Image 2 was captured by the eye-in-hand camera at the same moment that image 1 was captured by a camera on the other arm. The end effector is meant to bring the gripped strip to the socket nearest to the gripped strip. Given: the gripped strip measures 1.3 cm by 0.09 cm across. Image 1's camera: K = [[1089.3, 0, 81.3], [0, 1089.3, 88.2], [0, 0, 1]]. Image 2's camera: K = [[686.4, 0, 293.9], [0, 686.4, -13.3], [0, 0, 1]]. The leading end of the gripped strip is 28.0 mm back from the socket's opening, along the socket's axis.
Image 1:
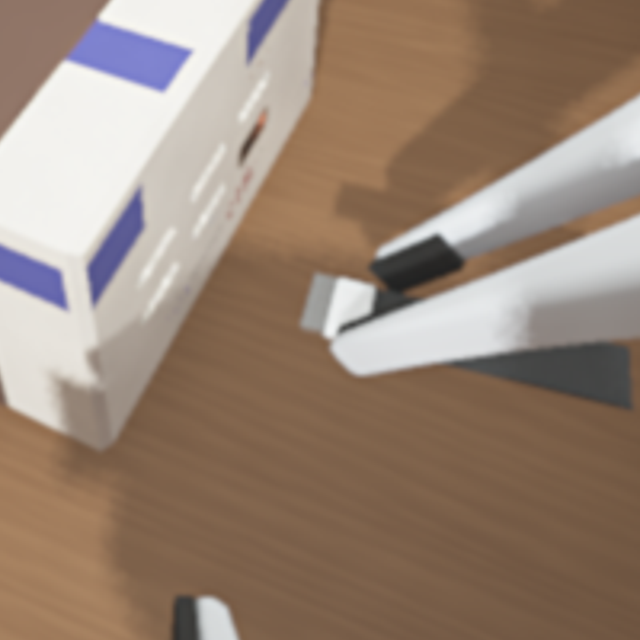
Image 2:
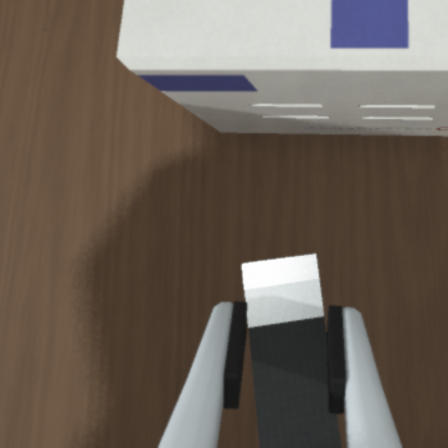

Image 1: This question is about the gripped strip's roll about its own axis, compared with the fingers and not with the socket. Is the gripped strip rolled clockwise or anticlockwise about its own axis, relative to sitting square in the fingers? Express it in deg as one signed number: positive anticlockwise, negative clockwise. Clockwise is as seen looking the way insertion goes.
-4

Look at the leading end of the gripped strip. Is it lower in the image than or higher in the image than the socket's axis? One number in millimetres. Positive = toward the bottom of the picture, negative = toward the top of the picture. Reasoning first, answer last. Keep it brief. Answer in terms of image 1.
Leading end at (307, 300), socket at (156, 255)
Gap along the axis ≈ 28.0 mm
Pushed straight in, it lands at (157, 241)
Its miss has a component of 13.8 px toward the top of the picture
Scale that way ≈ 5.66 px/mm
Offset = 13.8 / 5.66 = 2.4 mm
Answer: -2.4

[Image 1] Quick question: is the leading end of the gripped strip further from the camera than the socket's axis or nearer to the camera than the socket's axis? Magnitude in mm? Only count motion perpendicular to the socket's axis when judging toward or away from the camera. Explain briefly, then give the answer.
Image 1: leading end at (307, 300), socket at (156, 255)
Image 2: leading end at (279, 259), socket at (285, 105)
Let g be the gap along the axis, d the offset away from image 1's camera, and s the offset downward in image 1
s ≈ -2.4 mm
In image 1 it looks 26.0 mm out along the axis: 0.95 g + 0.3 d = 26.0
In image 2 it looks 0.1 mm across the axis (right is positive): 0.67 d - 0.74 s = 0.1
Solving: g = 28.2 mm, d = -2.5 mm
Answer: Nearer, 2.5 mm

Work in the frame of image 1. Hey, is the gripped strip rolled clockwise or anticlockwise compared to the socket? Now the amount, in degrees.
Clockwise, 13 deg

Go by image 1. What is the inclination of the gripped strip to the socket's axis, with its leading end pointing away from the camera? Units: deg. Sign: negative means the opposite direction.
-5

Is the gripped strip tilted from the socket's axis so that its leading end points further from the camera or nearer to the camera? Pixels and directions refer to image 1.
Nearer
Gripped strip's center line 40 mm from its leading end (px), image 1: (565, 362)
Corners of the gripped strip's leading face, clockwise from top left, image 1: (315, 273), (314, 277), (300, 329), (300, 325)
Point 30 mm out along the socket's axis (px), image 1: (316, 320)
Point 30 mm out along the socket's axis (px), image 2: (277, 270)
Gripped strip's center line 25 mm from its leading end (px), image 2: (297, 423)
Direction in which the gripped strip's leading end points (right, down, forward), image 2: [-0.13, -0.91, 0.38]
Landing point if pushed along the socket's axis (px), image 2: (286, 101)

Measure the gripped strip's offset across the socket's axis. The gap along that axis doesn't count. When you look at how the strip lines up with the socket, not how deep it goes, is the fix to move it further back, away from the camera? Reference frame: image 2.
Yes
